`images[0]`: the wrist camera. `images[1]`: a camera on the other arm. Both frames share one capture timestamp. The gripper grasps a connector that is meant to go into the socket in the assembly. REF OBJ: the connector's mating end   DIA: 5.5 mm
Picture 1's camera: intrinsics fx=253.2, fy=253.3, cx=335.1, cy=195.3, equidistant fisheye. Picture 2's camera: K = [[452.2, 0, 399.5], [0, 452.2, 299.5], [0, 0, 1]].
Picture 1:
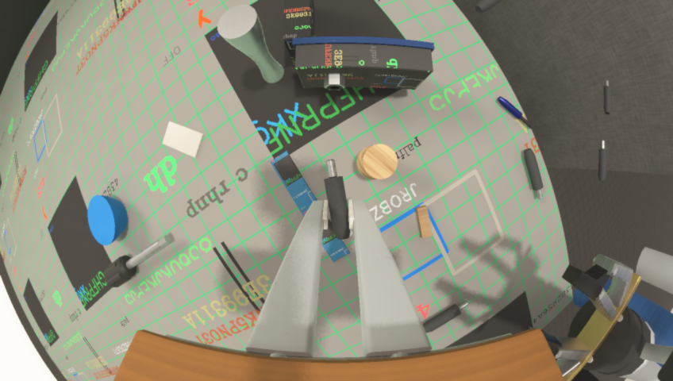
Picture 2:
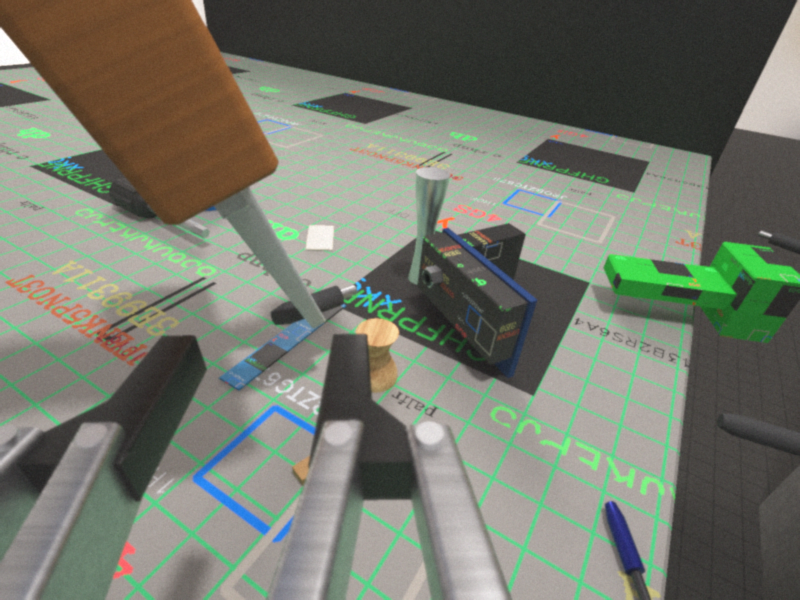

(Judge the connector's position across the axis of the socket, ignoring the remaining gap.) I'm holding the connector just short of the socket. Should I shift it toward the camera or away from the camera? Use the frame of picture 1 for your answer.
I should shift it away from the camera.
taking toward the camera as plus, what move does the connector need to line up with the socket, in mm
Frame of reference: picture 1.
-1.1 mm
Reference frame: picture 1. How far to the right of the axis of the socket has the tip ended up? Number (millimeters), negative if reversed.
-3.0
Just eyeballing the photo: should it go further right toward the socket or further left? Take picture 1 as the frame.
It should go further right.
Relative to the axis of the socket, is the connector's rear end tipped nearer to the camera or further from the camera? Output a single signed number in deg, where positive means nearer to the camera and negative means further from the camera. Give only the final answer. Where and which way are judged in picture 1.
0
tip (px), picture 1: (330, 159)
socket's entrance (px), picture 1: (334, 87)
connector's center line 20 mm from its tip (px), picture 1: (335, 192)
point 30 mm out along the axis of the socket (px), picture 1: (334, 134)
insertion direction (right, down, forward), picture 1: [-0.01, -0.99, -0.11]
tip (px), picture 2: (355, 289)
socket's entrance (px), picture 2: (427, 278)
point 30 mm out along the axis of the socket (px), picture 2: (382, 288)
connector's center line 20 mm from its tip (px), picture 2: (324, 300)
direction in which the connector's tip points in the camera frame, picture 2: [0.80, -0.31, 0.52]
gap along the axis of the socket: 45.2 mm
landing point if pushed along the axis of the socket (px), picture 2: (425, 273)
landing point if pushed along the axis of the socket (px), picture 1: (329, 87)
